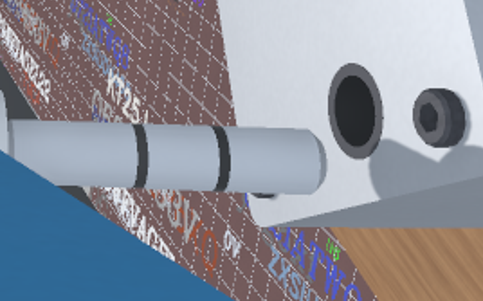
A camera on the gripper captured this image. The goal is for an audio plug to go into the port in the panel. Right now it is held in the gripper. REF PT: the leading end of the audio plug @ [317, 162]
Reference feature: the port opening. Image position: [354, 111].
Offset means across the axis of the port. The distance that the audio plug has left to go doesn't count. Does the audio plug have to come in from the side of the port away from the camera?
No
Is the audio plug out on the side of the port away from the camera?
No
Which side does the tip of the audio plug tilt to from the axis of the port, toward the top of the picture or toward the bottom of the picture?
down
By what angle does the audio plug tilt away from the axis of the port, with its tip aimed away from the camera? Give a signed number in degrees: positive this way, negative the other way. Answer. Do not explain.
-8
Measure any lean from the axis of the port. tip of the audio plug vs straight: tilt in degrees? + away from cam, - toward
-8°
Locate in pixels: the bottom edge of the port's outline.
[357, 147]
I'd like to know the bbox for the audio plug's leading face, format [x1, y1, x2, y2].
[308, 139, 327, 185]
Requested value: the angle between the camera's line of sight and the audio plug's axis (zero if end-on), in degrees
70°
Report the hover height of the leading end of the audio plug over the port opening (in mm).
5.1 mm
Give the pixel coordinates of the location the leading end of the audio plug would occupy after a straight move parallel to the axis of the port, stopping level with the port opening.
[370, 162]
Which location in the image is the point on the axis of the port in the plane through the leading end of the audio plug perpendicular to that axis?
[303, 111]
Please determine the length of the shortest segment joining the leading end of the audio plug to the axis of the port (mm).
5.3 mm
